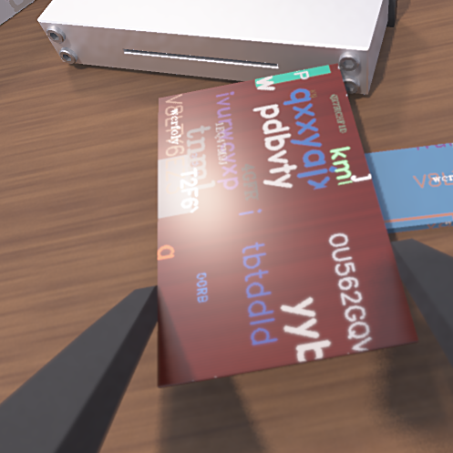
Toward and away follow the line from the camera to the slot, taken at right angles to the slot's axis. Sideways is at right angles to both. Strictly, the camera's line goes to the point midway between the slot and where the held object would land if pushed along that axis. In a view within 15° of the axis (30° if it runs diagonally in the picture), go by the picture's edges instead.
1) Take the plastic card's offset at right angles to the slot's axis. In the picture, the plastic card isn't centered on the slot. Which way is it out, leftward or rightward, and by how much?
Rightward, 16.7 mm
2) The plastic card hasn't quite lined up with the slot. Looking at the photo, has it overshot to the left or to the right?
It has overshot to the right.
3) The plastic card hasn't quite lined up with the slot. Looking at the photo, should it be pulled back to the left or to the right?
It should be pulled back to the left.
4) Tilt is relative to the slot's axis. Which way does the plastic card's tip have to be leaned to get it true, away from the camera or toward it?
Toward
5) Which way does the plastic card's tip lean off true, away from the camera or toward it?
Away
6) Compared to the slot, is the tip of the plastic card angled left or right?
Left.
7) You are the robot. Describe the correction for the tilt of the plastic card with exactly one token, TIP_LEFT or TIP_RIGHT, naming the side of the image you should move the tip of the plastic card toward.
TIP_RIGHT
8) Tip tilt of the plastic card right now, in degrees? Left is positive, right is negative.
+20°
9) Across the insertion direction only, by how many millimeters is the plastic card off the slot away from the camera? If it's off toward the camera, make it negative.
-15.4 mm
